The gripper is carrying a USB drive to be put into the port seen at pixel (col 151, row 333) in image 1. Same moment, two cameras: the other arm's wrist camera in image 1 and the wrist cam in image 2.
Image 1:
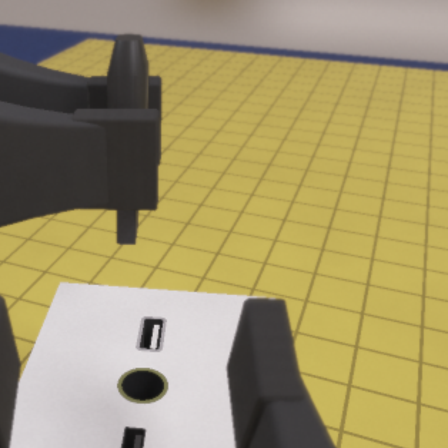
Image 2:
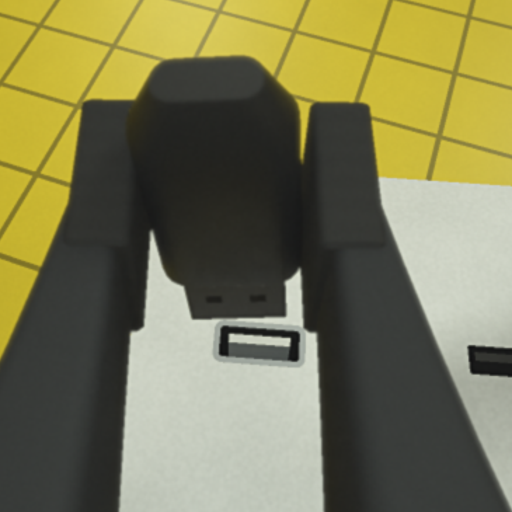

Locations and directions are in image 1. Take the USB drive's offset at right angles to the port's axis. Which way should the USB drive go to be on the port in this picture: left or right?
right

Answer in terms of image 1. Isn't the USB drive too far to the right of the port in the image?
No

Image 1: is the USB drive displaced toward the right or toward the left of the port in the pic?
toward the left

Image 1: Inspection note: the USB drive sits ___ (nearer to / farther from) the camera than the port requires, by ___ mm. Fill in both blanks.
Farther from, 4.1 mm

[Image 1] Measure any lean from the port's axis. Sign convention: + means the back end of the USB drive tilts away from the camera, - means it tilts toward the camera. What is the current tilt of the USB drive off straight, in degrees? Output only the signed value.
+5

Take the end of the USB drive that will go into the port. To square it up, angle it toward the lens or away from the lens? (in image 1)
Away from the lens

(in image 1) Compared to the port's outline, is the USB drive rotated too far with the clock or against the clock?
against
